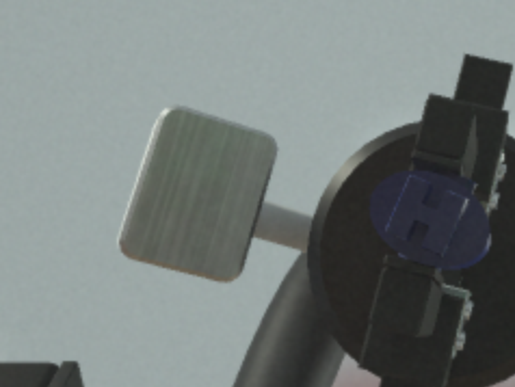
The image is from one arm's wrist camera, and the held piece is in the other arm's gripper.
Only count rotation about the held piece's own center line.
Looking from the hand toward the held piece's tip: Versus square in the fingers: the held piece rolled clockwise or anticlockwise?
Anticlockwise

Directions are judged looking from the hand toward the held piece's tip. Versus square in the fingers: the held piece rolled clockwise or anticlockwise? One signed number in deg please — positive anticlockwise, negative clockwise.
9.7

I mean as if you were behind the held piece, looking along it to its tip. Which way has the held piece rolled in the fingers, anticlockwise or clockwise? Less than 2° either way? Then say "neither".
Anticlockwise
